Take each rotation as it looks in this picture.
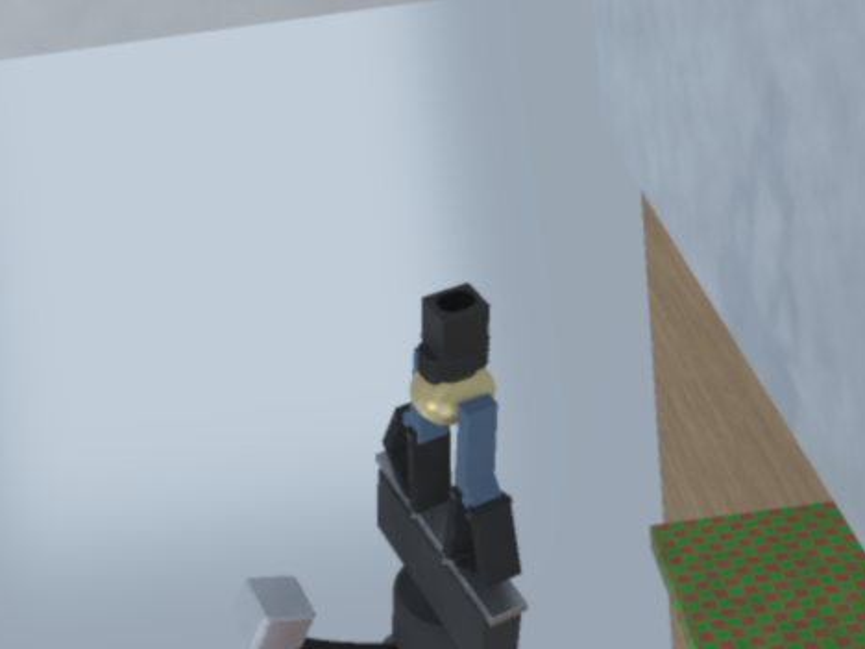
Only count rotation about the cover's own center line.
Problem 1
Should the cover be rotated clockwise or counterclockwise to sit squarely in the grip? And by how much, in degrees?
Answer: 0°
